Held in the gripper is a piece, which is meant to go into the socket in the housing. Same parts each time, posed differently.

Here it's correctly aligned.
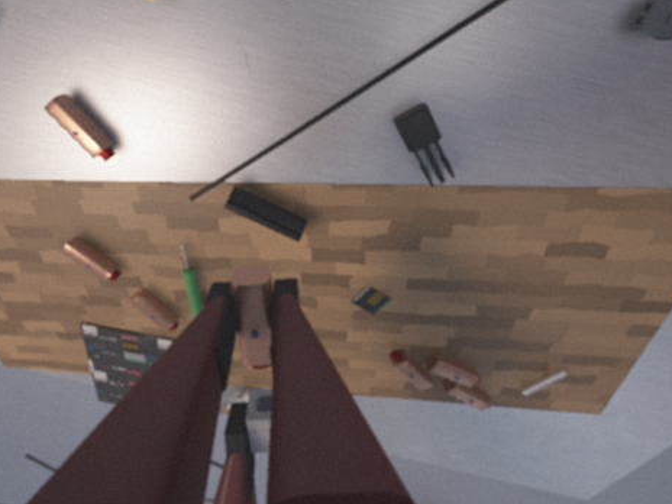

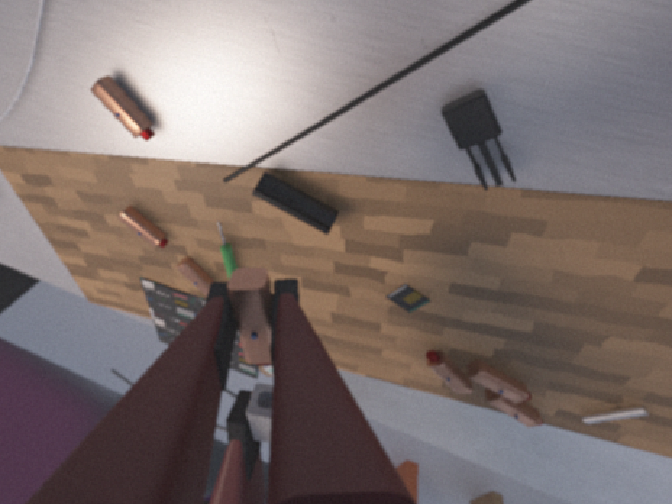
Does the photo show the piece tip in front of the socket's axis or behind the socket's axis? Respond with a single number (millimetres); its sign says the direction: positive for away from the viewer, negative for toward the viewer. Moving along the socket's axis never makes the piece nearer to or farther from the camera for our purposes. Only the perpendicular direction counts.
2.1

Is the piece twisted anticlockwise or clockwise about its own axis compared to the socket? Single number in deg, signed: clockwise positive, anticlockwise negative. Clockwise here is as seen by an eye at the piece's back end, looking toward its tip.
-7.9
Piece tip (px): (265, 359)
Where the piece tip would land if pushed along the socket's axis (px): (272, 394)

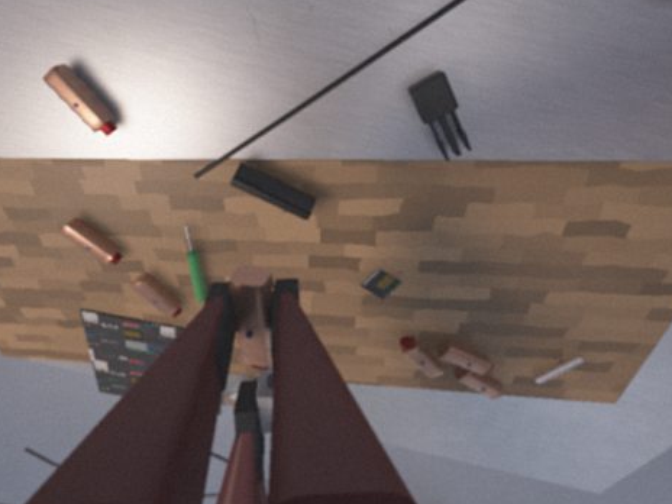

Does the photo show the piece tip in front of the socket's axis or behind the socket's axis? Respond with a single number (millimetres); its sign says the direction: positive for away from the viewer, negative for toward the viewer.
2.8

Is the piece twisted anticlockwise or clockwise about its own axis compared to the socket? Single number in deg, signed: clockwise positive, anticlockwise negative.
16.8
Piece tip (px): (261, 362)
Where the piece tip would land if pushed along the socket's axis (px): (263, 377)

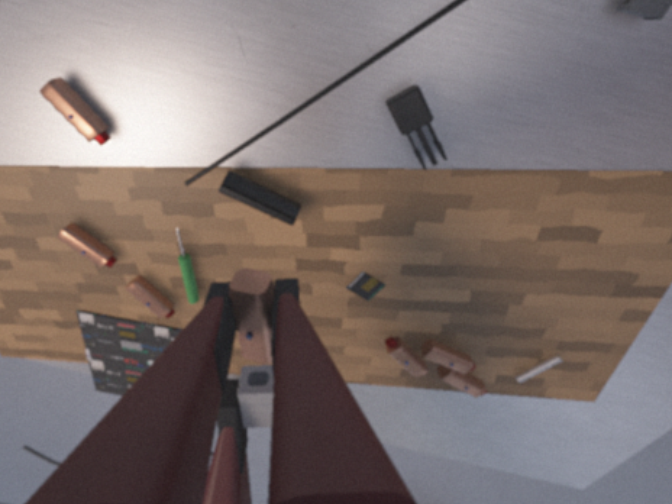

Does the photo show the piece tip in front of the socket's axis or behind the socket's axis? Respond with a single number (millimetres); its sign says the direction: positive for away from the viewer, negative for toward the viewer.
-2.4

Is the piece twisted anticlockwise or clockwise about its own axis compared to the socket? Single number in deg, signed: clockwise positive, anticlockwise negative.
18.3
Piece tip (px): (261, 356)
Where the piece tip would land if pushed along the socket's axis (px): (264, 381)

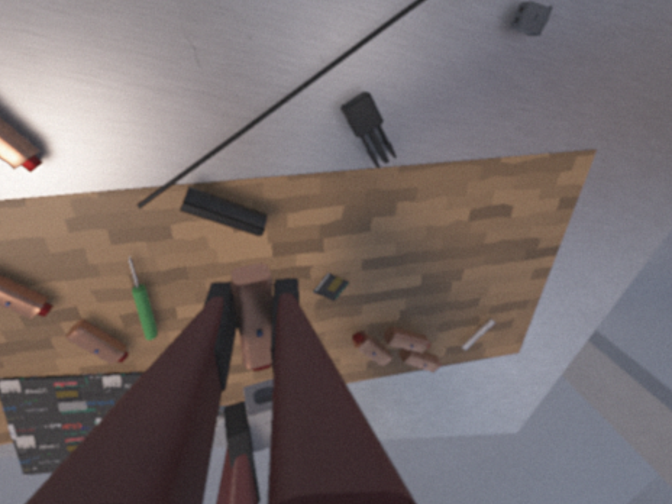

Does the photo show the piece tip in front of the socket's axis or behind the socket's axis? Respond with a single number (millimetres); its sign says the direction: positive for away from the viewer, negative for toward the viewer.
0.4

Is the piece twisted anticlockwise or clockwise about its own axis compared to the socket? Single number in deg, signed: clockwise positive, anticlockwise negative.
0.0
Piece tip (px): (261, 364)
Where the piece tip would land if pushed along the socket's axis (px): (265, 394)

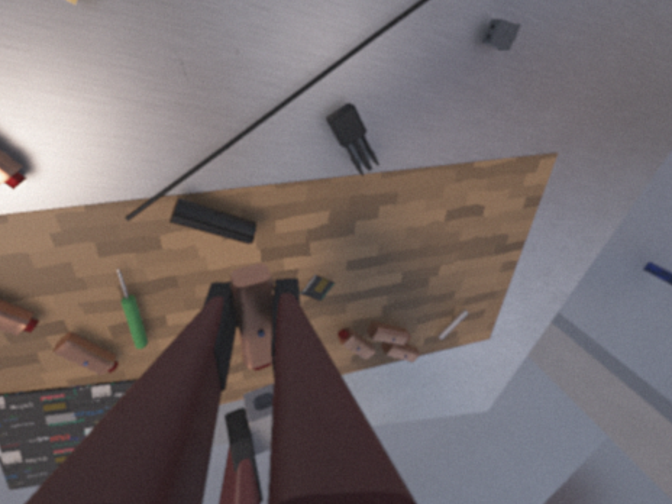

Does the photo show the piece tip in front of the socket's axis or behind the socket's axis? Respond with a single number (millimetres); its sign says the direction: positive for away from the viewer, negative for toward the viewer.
-2.8

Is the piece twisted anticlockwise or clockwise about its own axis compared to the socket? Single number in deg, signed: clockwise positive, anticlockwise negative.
0.0
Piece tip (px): (261, 363)
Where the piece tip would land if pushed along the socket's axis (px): (266, 406)

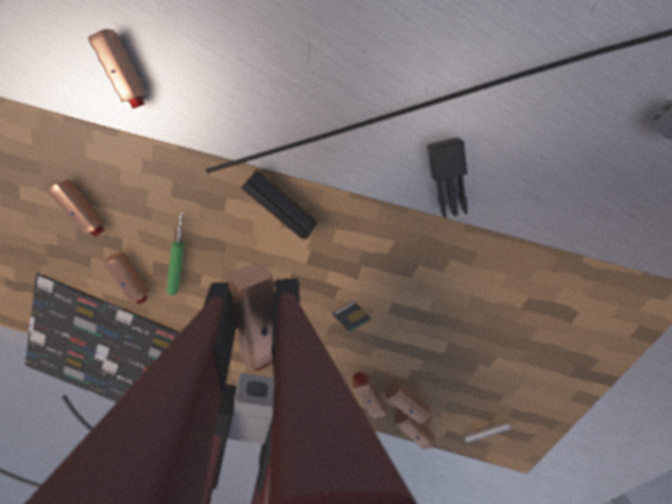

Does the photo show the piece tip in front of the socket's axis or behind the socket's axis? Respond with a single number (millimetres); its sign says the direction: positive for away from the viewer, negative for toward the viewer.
0.7

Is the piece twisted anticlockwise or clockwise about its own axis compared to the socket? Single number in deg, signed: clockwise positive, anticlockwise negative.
-31.4
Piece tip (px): (261, 362)
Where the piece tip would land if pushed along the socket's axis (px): (255, 386)

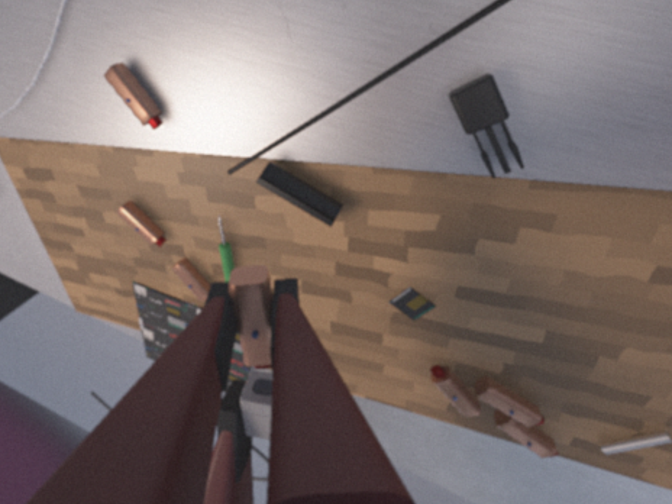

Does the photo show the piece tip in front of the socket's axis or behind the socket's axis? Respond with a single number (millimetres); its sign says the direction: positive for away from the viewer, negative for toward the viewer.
3.4

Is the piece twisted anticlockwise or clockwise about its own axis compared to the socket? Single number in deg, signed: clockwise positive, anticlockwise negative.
-13.4
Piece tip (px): (264, 363)
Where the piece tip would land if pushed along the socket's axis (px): (266, 379)
